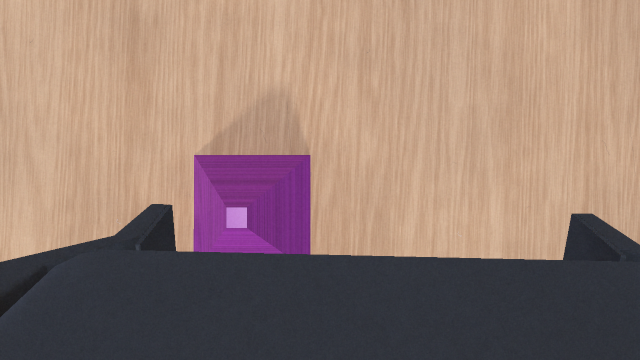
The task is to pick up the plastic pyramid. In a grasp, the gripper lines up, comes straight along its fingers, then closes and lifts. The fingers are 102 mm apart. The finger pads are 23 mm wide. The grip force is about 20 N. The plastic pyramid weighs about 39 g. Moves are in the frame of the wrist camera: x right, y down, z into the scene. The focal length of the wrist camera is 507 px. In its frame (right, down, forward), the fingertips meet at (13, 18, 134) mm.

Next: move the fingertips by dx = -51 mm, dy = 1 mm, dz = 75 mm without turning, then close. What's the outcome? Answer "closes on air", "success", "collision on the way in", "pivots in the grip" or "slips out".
slips out

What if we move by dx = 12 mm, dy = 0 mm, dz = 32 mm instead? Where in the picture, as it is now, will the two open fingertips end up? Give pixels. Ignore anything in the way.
(239, 232) and (552, 239)

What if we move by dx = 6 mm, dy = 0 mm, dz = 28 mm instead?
(221, 233) and (540, 241)

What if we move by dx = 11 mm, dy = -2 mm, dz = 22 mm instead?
(230, 230) and (563, 237)

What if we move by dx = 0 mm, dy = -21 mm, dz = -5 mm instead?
(170, 166) and (573, 174)

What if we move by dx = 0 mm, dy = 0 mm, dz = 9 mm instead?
(184, 241) and (548, 249)

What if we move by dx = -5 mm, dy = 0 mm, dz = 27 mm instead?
(185, 234) and (507, 241)
